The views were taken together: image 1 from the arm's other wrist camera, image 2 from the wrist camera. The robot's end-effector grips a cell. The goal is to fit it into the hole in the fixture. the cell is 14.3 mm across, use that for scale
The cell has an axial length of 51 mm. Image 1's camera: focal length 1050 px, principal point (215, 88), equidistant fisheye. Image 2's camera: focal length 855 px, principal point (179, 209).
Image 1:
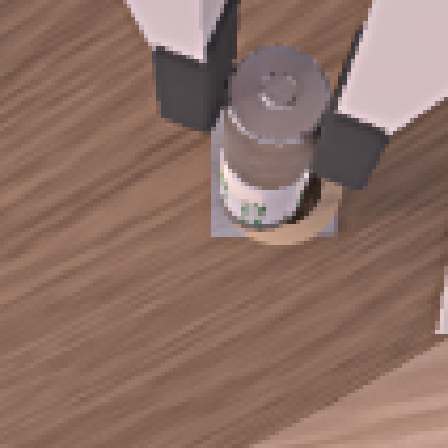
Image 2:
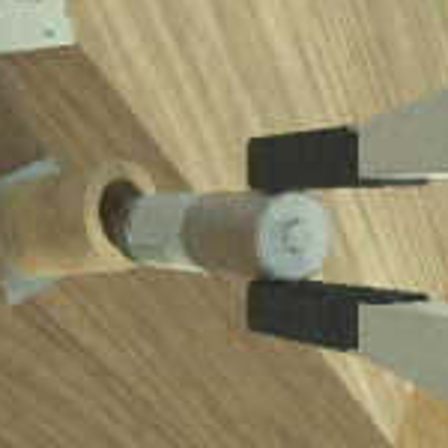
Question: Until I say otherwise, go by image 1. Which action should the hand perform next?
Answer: Swing the cell's tail end 21° toward the bottom of the picture, pivoting on its leading end. Shift the cell 4 mm right and 1 mm toward the top of the picture. Then guide it straight in.
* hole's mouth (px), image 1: (281, 184)
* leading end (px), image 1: (259, 193)
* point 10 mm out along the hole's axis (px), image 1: (285, 189)
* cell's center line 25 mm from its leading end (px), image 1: (267, 150)
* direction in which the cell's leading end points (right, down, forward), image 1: [-0.01, 0.36, 0.93]
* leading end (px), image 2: (144, 229)
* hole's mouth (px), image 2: (125, 214)
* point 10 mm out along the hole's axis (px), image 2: (161, 208)
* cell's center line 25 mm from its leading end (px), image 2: (208, 232)
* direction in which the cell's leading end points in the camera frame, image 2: [-0.49, 0.00, 0.87]
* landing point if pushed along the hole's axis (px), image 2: (135, 230)
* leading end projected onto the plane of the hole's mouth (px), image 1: (259, 192)
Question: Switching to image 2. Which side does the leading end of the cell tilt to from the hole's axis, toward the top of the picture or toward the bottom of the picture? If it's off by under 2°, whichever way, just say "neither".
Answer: up
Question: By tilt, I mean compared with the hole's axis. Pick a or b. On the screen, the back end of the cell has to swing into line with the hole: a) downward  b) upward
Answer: b
